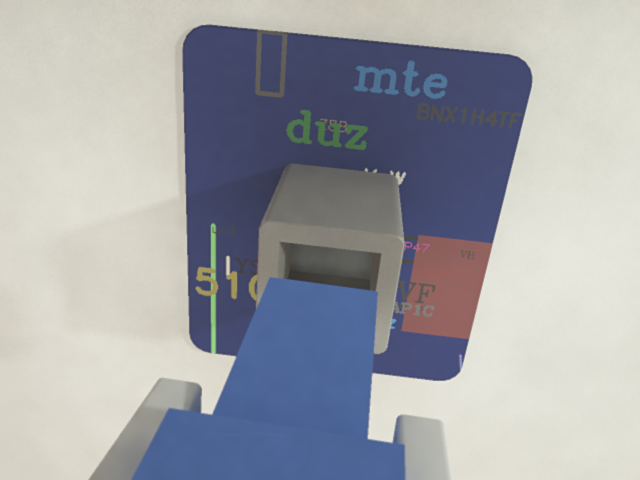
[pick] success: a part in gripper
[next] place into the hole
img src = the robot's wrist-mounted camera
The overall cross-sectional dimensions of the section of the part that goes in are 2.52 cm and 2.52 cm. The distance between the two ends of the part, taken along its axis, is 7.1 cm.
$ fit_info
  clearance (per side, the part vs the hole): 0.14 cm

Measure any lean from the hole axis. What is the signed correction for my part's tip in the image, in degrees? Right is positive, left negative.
-2°
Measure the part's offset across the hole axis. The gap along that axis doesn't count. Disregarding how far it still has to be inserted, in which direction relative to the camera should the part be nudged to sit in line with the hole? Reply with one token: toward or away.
away
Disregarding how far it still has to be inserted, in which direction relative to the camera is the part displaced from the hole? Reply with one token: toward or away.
toward
